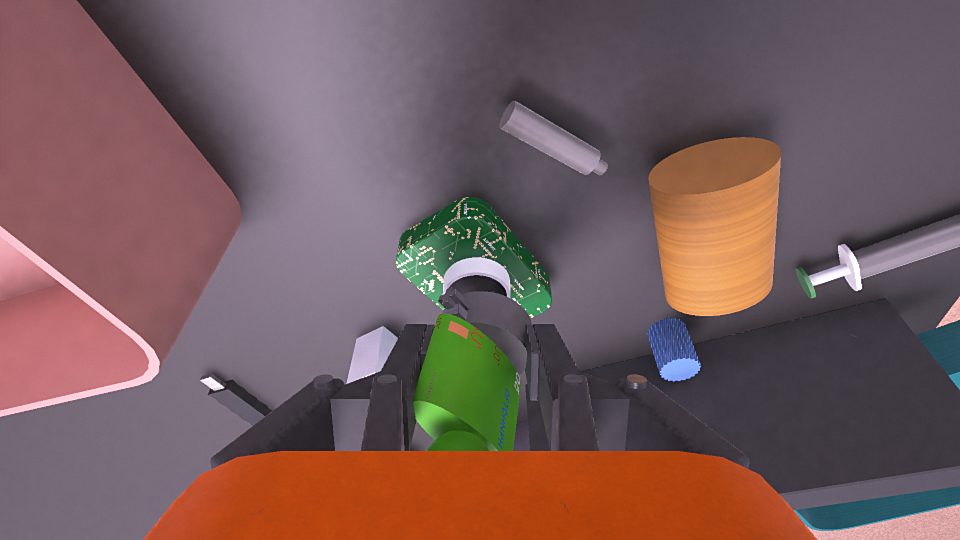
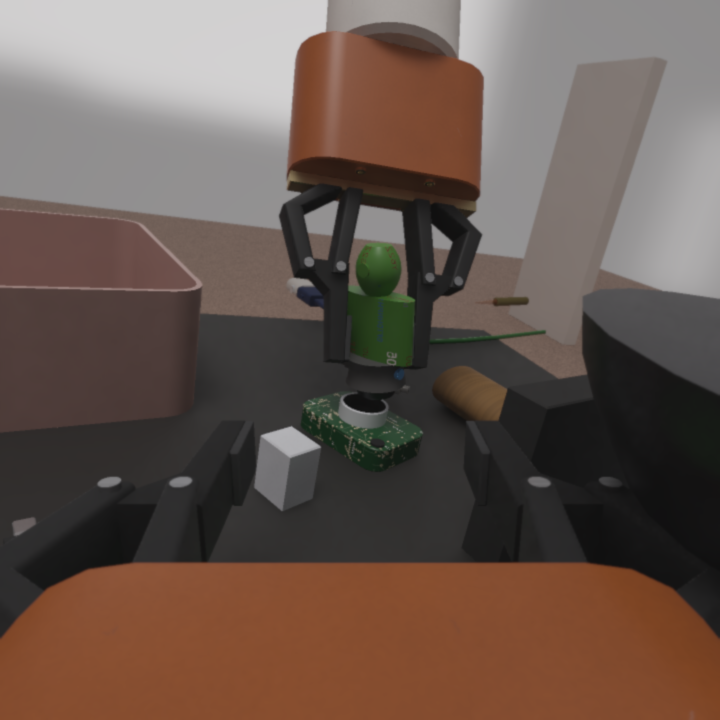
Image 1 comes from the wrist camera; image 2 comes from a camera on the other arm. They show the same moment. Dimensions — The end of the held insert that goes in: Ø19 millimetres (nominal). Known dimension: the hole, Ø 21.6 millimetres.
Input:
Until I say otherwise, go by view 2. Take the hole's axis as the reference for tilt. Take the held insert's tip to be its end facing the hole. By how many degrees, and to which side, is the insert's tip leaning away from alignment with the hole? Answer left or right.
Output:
9 degrees, right
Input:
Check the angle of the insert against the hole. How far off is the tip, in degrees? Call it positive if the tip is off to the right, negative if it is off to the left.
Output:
+9°
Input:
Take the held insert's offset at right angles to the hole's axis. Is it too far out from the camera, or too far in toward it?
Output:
Too far out from the camera, 2 mm.
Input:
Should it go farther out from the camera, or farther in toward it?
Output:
Farther in toward the camera, 2 mm.
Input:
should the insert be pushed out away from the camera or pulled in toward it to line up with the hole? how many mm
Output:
pulled in toward the camera, 2 mm
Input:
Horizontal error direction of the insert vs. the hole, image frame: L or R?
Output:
R
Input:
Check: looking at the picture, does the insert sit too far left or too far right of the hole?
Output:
Too far right
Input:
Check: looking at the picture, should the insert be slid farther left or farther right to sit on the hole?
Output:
Farther left
